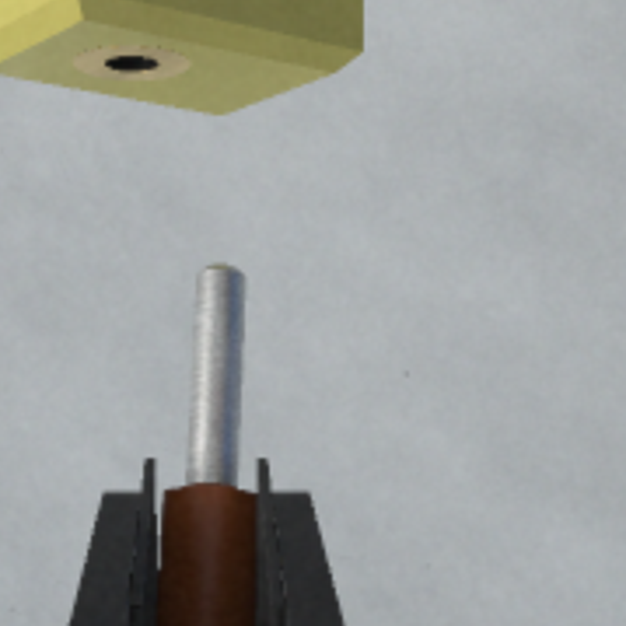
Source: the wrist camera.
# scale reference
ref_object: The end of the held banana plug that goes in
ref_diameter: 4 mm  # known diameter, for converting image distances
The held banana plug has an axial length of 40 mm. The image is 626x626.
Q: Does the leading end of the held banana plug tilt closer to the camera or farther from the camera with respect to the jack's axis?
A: farther

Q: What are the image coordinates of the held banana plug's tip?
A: (221, 269)

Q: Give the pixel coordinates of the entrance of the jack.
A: (131, 63)

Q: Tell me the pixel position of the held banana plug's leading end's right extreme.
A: (239, 270)

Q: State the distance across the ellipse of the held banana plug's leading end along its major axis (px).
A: 36 px

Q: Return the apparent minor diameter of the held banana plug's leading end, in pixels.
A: 11 px

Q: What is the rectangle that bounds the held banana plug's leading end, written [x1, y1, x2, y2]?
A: [203, 264, 239, 275]

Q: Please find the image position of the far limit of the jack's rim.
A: (132, 71)

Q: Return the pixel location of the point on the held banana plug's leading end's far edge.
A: (220, 275)

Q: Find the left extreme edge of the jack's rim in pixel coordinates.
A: (104, 63)

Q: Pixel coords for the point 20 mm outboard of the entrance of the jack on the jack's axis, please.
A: (131, 311)

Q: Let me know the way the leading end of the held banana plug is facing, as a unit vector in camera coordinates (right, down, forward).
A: [0.04, -0.97, 0.24]

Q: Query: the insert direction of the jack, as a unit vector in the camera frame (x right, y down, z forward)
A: [0.00, -0.99, 0.10]

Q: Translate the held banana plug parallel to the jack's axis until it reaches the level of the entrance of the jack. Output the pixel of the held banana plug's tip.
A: (220, 60)

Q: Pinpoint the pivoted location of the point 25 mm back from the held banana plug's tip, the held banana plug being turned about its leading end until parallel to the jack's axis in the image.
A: (222, 590)

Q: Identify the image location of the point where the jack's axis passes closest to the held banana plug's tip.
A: (131, 272)
